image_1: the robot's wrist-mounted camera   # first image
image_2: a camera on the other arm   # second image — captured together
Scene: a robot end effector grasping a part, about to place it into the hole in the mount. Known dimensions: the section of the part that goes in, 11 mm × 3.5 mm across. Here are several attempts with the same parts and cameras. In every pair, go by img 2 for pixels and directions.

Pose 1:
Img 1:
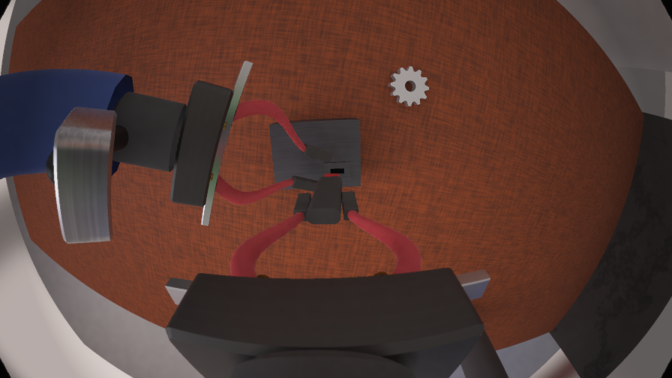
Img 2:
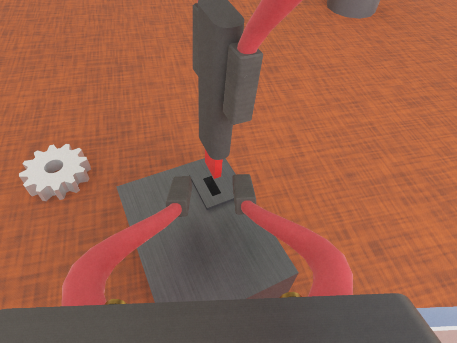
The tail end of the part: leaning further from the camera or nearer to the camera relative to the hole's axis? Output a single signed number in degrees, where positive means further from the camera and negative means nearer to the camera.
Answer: -3
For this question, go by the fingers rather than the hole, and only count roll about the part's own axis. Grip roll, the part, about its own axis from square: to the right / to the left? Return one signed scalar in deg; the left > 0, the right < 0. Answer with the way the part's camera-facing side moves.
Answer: 0
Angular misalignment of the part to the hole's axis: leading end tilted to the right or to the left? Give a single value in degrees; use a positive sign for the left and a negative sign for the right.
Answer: 1
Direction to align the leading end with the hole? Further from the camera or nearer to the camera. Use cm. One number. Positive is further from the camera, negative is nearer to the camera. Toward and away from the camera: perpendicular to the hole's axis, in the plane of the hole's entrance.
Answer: 0.55
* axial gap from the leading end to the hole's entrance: 1.99 cm

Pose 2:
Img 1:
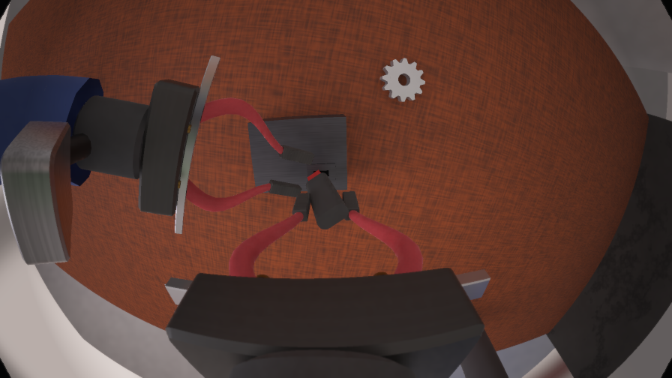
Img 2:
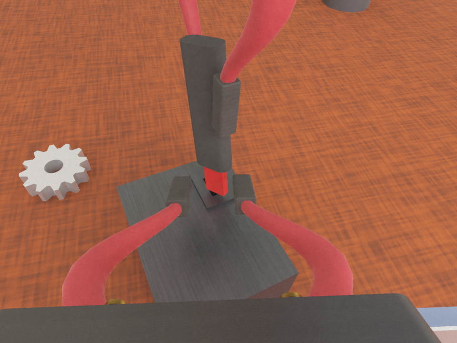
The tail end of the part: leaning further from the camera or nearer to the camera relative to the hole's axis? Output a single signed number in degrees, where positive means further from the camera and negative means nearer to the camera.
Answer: 10
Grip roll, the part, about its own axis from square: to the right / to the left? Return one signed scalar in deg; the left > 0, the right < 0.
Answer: -30
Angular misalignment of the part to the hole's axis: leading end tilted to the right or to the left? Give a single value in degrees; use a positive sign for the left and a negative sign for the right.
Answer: -5
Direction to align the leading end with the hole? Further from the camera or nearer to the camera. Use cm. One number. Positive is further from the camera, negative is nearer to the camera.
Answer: 0.52
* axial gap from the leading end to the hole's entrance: 0.28 cm

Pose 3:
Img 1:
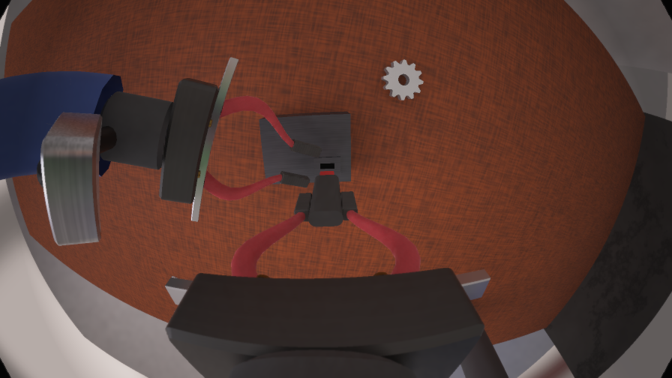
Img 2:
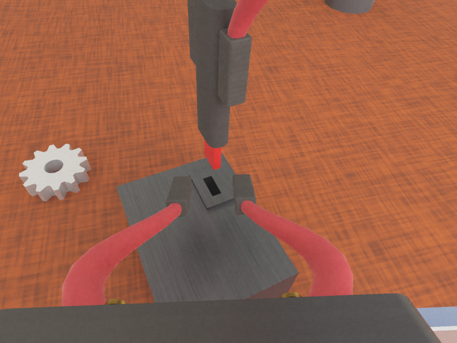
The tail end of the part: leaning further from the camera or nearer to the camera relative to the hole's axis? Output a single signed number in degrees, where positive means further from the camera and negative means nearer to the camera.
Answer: 0
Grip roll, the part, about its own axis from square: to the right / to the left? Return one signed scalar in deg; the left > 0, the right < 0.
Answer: 0
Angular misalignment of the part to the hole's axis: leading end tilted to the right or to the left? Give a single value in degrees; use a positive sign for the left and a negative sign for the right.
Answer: 0
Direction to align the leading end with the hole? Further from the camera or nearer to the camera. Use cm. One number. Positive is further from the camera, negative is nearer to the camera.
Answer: 0.00
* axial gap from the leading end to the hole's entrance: 1.94 cm

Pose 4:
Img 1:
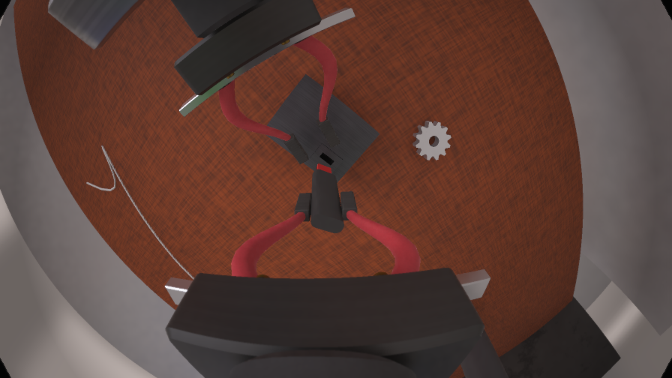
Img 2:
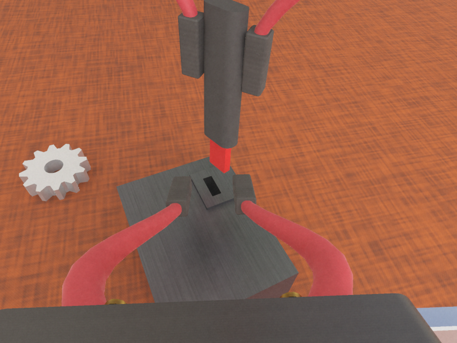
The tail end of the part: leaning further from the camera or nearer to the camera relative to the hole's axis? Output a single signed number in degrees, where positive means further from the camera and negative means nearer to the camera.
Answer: 7
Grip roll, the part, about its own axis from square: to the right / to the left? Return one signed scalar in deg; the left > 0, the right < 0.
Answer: 25
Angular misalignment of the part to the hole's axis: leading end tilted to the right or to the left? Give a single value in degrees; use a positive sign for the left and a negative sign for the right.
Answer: 0
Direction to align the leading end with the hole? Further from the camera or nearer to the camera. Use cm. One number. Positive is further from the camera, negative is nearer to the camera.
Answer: -0.21
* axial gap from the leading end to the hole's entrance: 1.35 cm

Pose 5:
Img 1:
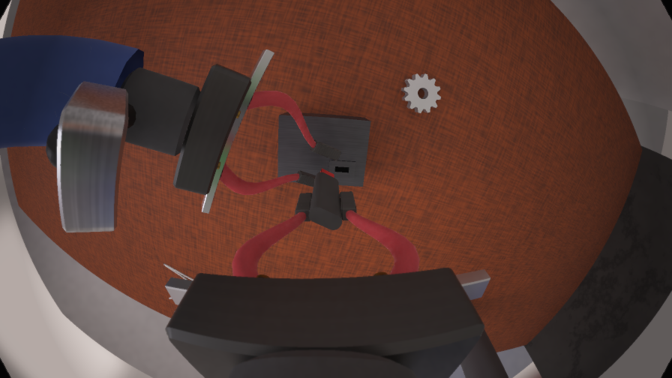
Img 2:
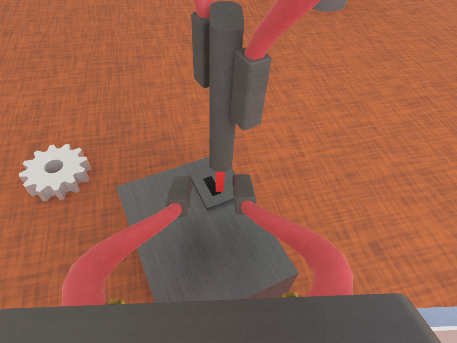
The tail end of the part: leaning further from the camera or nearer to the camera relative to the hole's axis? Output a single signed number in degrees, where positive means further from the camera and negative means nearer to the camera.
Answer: 0
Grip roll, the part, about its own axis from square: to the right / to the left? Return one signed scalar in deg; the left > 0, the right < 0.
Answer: 30
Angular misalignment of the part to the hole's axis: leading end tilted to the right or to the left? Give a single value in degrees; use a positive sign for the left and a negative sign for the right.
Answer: 0
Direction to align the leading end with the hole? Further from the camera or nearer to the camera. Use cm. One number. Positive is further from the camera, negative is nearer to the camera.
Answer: 1.31
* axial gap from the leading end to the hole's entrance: 2.00 cm
